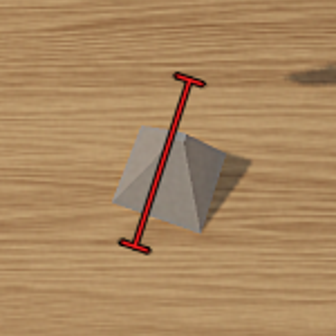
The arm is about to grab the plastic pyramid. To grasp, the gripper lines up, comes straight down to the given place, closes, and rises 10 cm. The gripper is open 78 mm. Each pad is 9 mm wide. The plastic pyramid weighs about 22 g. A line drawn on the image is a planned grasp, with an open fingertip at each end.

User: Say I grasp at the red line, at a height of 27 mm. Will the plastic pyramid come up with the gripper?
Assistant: Yes.
